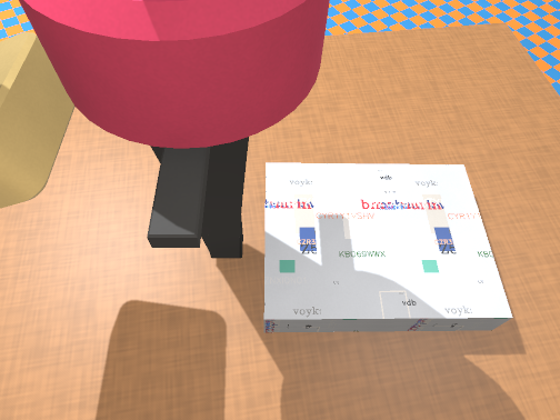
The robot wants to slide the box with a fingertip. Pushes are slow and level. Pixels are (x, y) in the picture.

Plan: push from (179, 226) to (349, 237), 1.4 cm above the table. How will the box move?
It slides along with almost no turn.
